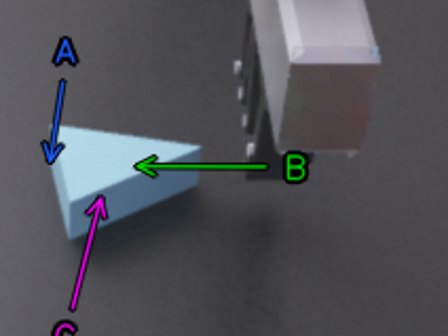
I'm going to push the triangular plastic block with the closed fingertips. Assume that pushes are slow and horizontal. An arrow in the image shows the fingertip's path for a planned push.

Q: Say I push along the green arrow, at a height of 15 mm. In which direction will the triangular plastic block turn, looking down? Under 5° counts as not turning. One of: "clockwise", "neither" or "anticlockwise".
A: anticlockwise
